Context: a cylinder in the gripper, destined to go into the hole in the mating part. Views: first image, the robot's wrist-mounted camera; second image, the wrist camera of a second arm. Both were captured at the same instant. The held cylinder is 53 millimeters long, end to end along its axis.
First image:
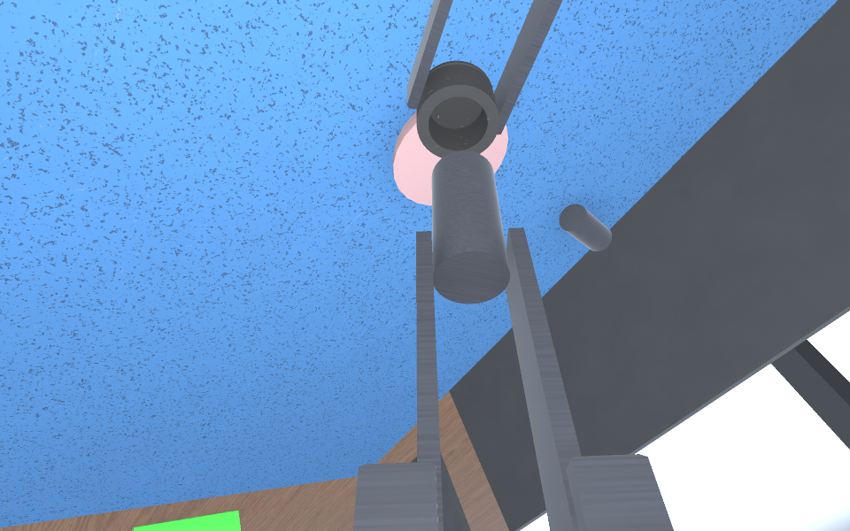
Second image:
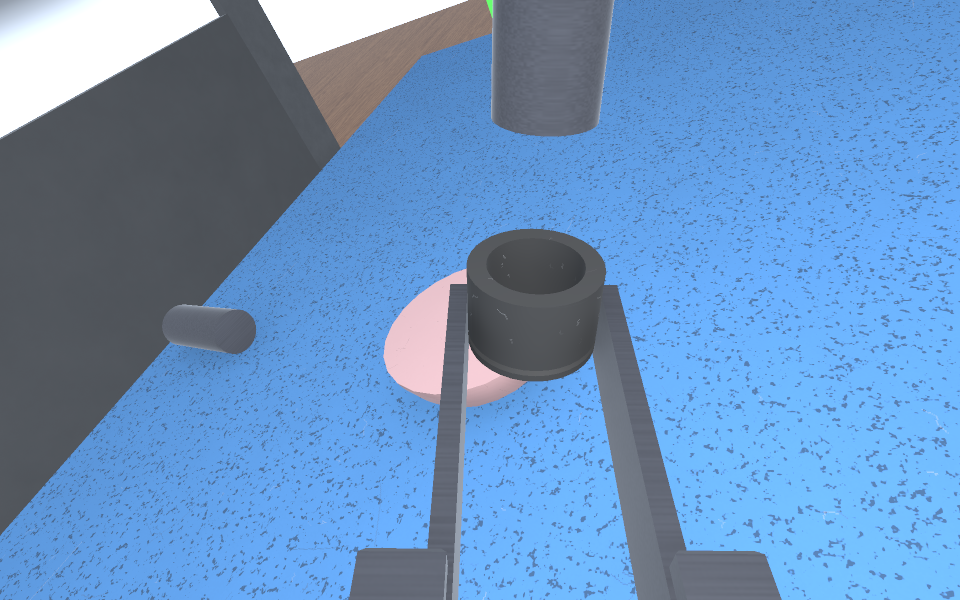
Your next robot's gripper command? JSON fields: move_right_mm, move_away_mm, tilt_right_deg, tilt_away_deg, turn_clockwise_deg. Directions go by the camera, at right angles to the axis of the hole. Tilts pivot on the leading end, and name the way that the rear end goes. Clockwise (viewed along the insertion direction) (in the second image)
{"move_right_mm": 0.2, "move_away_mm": -1.4, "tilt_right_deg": 0, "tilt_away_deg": -2, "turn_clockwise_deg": 0}
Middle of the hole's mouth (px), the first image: (458, 124)
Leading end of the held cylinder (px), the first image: (462, 177)
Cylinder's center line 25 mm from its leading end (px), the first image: (466, 220)
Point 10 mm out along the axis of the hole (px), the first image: (459, 136)
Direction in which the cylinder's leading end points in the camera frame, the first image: [0.00, -0.71, 0.71]
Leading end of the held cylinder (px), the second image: (544, 117)
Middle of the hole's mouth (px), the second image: (535, 264)
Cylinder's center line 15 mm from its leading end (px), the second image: (549, 44)
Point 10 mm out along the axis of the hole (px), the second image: (538, 231)
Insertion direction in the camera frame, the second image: [0.00, 0.79, 0.61]
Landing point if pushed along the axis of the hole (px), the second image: (535, 261)
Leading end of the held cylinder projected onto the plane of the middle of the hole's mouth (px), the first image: (457, 127)

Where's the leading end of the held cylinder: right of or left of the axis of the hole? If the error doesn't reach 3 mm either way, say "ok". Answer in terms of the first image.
ok
